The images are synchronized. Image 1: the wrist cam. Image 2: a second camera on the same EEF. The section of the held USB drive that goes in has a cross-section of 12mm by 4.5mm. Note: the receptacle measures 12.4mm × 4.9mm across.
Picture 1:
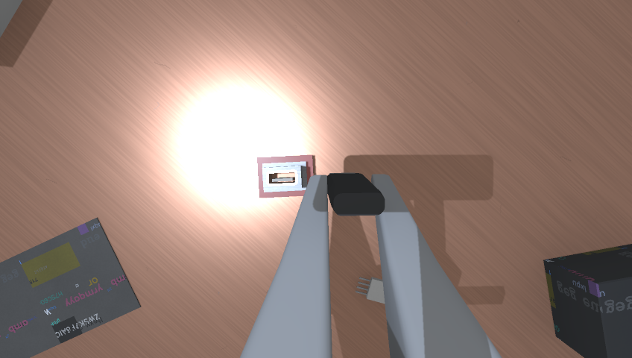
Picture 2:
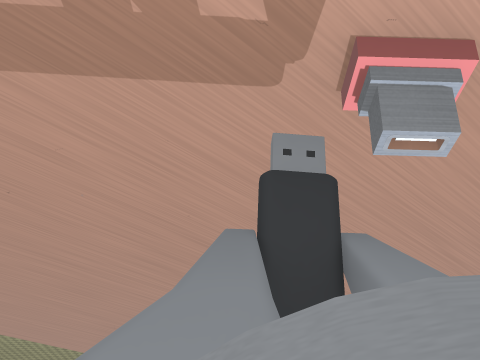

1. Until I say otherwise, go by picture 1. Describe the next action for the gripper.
Tilt the held USB drive's tail end 2.2 degrees left and 6.7 degrees up in the image, pivoting on its tip. Roll it 2.1 degrees counterclockwise, as seen from its tail end. Shift the held USB drive 28.2 mm left. Then push it straight in.
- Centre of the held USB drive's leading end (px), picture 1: (342,177)
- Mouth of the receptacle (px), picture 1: (281,178)
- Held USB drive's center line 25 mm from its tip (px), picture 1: (348,187)
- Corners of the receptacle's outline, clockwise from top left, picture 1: (268,173), (294,172), (295,182), (269,183)
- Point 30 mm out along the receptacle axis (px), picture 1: (273,181)
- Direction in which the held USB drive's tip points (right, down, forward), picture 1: [-0.03, -0.16, 0.99]
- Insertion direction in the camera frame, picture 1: [0.01, -0.05, 1.00]
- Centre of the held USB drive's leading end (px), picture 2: (297,140)
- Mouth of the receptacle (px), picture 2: (415,144)
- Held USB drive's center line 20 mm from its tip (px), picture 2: (298,211)
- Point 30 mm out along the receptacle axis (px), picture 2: (434,263)
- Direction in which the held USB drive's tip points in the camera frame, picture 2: [0.05, -0.81, 0.59]
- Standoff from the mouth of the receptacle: 0.6 mm
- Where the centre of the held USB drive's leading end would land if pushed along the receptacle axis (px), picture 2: (297,138)
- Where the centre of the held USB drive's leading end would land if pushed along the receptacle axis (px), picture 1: (342,177)
